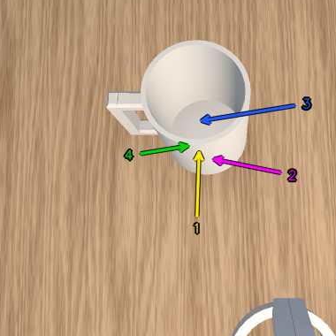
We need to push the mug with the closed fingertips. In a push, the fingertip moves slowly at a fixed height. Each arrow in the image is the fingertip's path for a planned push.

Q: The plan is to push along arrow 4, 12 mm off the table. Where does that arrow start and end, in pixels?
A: From (141, 153) to (187, 146)

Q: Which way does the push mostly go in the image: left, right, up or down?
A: right

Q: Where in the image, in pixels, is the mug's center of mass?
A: (195, 119)

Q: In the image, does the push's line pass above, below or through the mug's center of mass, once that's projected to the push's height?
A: Below it

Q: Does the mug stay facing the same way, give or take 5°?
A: No
